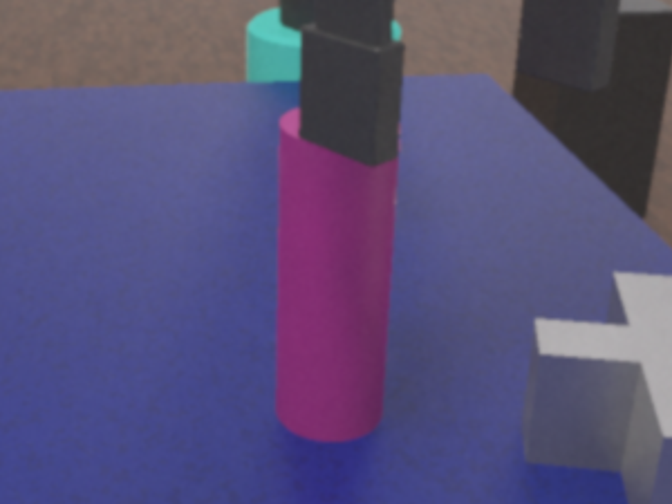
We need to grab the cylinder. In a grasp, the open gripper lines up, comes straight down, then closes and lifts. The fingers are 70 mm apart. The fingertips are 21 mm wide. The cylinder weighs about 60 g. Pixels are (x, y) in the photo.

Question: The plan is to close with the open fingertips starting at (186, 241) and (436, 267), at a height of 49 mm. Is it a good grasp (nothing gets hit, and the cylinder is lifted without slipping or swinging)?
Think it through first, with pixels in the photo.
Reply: Way in: clear.
The fingers overlap it by 39 mm from their tips.
Width at the pads: 32 mm
Once gripped, the pads press on it head-on.
Weight: about 60 g
Center of mass: (334, 275), 1 mm horizontally from the middle of where it's gripped
The pads can hold that.
Answer: Yes.
